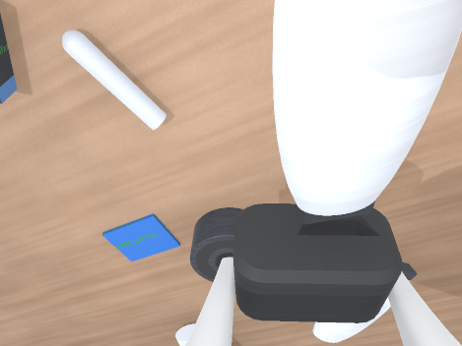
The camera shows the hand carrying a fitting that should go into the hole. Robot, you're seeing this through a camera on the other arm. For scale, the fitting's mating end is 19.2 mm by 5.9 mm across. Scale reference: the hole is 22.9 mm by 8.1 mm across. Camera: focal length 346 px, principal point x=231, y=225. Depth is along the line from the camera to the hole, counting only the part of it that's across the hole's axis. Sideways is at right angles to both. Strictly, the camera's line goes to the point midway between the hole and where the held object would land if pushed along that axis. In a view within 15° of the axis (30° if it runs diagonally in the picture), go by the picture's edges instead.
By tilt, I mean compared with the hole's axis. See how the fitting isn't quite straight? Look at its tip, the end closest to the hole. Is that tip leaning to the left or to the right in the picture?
Right

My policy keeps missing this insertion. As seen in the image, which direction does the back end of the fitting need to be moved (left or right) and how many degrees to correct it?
Right, 2 degrees

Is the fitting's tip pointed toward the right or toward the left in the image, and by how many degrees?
Toward the right, 2°

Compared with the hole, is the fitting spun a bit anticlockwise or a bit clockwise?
anticlockwise

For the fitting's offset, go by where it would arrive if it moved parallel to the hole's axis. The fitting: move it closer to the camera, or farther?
Closer

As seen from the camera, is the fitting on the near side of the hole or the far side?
far

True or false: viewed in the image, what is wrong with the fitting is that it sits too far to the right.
False

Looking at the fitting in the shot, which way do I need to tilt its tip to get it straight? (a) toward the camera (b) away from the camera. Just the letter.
a

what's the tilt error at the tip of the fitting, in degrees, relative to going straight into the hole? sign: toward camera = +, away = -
-8°
